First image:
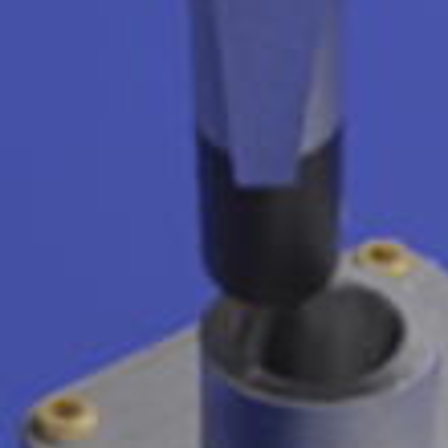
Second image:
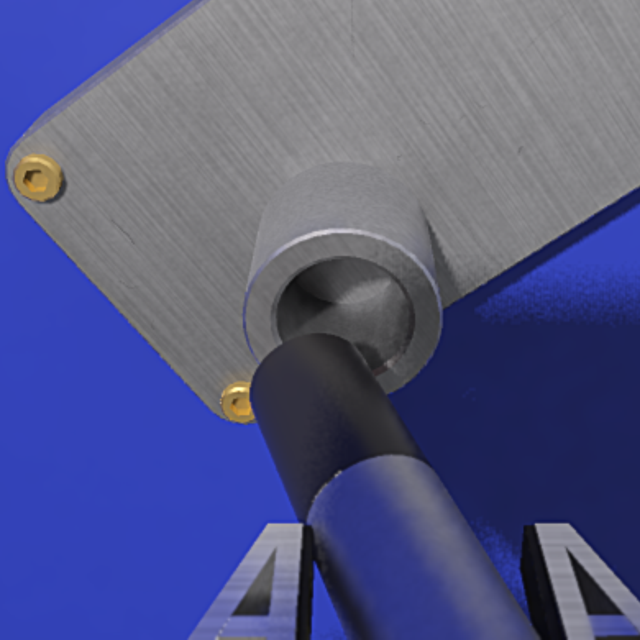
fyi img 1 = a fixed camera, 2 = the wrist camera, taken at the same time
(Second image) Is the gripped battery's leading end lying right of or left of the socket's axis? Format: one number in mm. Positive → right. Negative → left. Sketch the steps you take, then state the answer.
Tip at (308, 384), socket at (342, 321)
Gap along the axis ≈ 6.9 mm
Pushed straight in, it lands at (310, 354)
Its miss has a component of 31.1 px left
Scale that way ≈ 8.18 px/mm
Offset = 31.1 / 8.18 = 3.8 mm
Final answer: -3.8
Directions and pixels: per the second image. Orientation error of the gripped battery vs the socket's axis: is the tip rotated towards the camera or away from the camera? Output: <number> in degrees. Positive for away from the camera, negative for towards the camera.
-1
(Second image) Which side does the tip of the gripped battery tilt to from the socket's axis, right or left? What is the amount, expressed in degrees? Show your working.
Tip at (308, 384)
30 mm back along its center line: (396, 555)
If it were straight, that would be at (296, 560)
The difference has a component of 101.0 px right
At about 10.89 px/mm, that's 101.0 / 10.89 = 9.3 mm
Its back end leans asin(9.3 / 30) = 18° that way, so its tip points left
Final answer: 18° left
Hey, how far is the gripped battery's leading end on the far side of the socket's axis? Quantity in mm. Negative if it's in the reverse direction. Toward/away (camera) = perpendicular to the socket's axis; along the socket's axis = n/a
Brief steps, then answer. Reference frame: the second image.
The second image: tip at (308, 384), socket at (342, 321)
The first image: tip at (271, 251), socket at (319, 329)
Let g be the gap along the axis, d the offset away from the second image's camera, and s the offset to the right in the second image
s ≈ -3.8 mm
In the second image it looks 7.4 mm out along the axis: 0.48 g + 0.88 d + 0.03 s = 7.4
In the first image it looks 7.7 mm out along the axis: 0.79 g - 0.01 d - 0.61 s = 7.7
Solving: g = 6.9 mm, d = 4.8 mm
Final answer: 4.8
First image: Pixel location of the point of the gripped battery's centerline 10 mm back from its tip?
(270, 191)
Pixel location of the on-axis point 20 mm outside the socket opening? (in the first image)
(321, 165)
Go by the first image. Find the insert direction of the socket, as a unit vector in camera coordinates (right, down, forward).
[-0.01, 0.78, 0.62]
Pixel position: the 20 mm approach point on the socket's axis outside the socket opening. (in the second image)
(341, 413)
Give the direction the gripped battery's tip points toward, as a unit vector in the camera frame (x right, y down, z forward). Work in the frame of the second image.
[-0.33, -0.42, 0.85]
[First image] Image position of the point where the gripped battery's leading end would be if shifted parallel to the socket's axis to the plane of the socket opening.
(271, 306)
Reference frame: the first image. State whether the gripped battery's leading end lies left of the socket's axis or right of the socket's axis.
Left
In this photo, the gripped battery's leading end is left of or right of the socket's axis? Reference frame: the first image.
Left
